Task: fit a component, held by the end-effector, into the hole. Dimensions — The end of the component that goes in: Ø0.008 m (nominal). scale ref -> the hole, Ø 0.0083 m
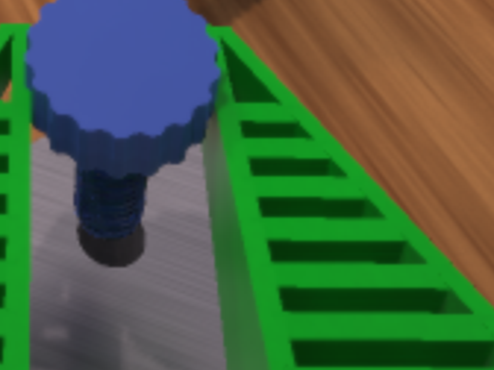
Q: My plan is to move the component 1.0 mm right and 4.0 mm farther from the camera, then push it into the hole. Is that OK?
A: No. Tilt the component's top 4 degrees right and 6 degrees farther from the camera, pivoting on its bottom. Then make that move, and push it straight in.
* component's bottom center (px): (108,207)
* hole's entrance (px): (111,234)
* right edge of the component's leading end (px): (142,216)
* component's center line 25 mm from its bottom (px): (121,62)
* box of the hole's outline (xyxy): [77, 203, 146, 267]
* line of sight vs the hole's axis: 36 degrees
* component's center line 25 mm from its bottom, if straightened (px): (143,46)
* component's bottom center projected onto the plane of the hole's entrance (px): (96,262)
